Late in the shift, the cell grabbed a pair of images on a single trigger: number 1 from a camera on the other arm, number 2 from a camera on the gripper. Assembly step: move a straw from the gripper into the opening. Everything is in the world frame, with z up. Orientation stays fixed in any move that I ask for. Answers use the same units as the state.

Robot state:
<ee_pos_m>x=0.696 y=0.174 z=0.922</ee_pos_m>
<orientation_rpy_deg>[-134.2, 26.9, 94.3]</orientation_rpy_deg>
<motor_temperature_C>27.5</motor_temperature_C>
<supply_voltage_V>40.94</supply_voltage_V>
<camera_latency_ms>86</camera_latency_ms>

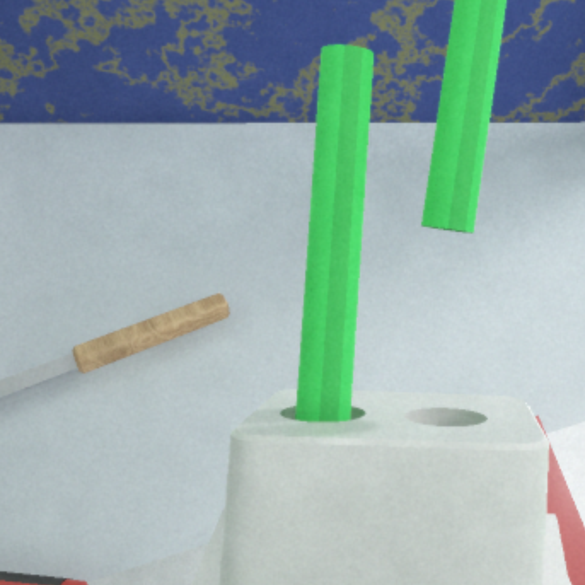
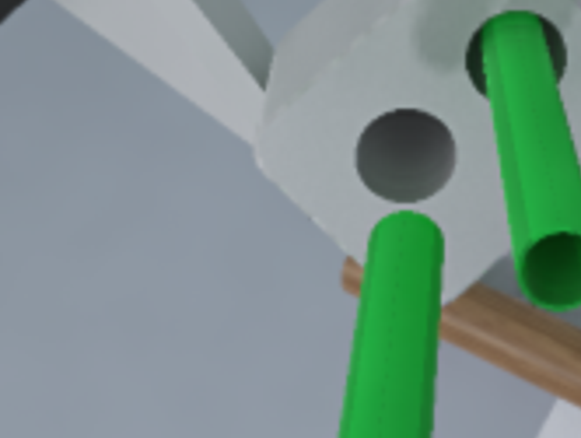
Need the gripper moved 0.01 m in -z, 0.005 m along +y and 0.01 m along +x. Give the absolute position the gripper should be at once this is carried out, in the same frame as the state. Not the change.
x=0.706 y=0.179 z=0.912
